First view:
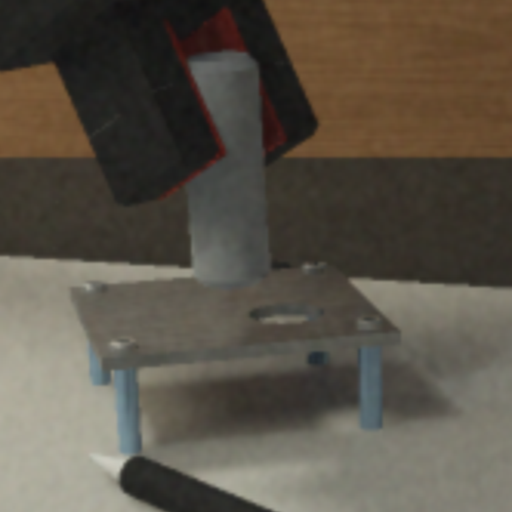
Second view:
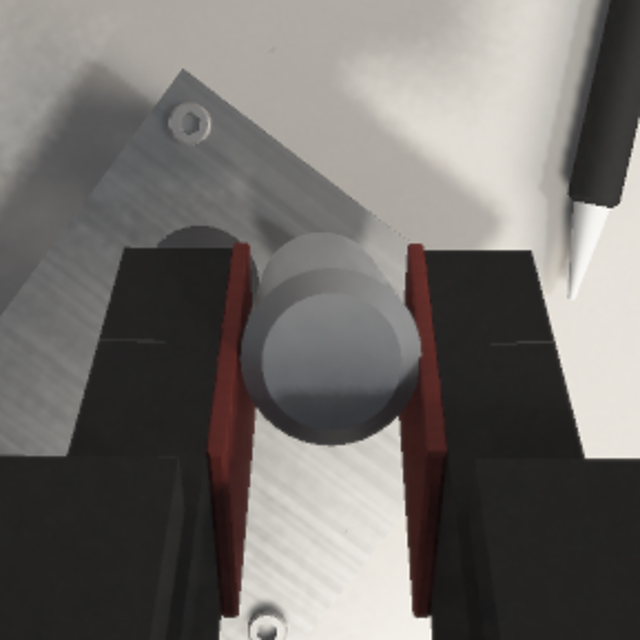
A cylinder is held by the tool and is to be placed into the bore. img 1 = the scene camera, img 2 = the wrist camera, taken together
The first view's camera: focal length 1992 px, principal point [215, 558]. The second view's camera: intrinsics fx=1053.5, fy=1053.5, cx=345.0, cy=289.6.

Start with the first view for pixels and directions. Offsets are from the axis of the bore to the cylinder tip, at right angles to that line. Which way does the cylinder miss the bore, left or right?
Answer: left

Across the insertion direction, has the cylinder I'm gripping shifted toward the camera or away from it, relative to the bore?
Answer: It has shifted toward the camera.
